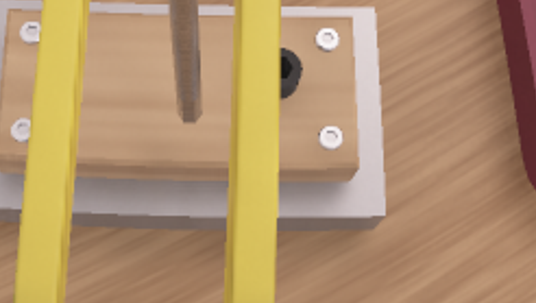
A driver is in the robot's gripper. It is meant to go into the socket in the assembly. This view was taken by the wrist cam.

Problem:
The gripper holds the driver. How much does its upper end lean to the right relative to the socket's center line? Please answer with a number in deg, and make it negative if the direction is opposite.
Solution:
-4

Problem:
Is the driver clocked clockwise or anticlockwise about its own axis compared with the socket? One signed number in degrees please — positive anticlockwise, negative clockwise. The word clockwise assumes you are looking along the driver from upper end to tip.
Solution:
-1

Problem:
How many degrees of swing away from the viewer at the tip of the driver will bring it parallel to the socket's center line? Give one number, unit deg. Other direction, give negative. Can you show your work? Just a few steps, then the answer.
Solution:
If it were straight, the driver would be seen about 18° from end-on
It's seen about 24° from end-on
Its upper end leans 24 - 18 = 6° away from the viewer, so its tip points toward the viewer
=> +6

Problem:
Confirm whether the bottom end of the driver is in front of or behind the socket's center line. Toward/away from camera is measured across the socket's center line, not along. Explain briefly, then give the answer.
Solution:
Tip at [190, 114], socket at [280, 67]
Gap along the axis ≈ 2.9 mm
Pushed straight in, it lands at [189, 119]
Its miss has a component of 66.7 px toward the viewer
Scale that way ≈ 5.15 px/mm
Offset = 66.7 / 5.15 = 13.0 mm
=> in front

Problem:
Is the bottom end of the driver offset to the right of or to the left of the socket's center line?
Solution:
left

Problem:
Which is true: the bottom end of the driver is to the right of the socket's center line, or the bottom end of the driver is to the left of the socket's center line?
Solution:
left
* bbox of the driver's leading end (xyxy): [178, 104, 201, 123]
